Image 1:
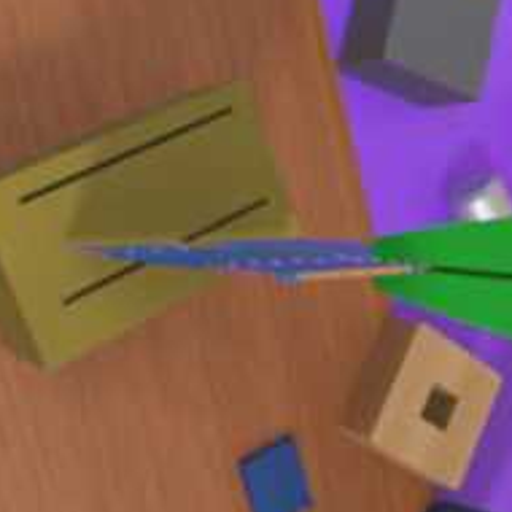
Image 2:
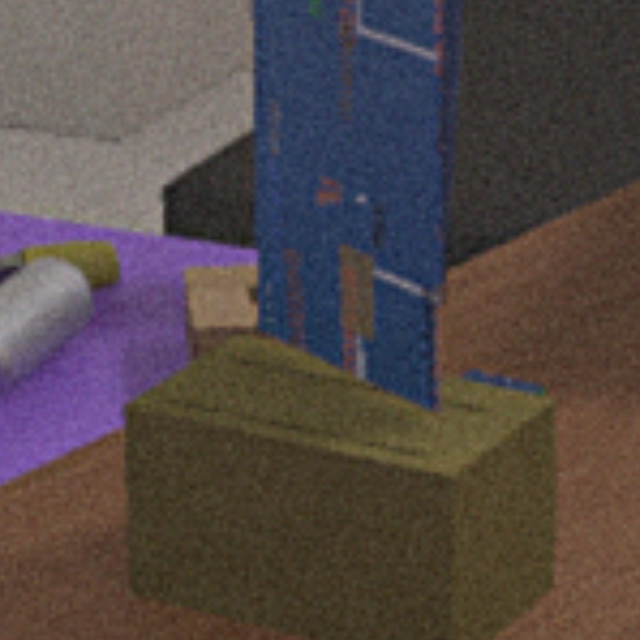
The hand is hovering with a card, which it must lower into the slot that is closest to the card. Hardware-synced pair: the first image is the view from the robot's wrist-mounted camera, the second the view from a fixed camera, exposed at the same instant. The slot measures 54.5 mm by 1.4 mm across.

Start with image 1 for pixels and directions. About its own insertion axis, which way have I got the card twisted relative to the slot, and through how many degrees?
Clockwise, through 22 degrees.
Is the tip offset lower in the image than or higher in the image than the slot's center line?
Higher
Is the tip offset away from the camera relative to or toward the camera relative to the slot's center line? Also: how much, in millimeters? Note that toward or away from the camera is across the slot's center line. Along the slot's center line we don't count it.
2 mm away
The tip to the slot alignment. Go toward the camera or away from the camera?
Toward
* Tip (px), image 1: (184, 244)
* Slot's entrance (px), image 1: (171, 248)
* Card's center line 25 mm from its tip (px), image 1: (238, 248)
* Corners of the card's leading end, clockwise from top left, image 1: (73, 247), (282, 238), (282, 241), (73, 252)
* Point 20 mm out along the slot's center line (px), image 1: (212, 252)
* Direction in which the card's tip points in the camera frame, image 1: [-0.49, 0.04, 0.87]
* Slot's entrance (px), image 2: (356, 384)
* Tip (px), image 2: (346, 370)
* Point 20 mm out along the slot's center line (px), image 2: (356, 284)
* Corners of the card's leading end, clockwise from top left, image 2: (262, 332), (266, 331), (435, 411), (431, 412)
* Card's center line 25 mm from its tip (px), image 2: (345, 244)
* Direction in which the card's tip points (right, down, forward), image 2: [0.01, 0.93, 0.36]
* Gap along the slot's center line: 2 mm
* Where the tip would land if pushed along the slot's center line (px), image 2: (346, 382)
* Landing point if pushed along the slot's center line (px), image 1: (179, 244)
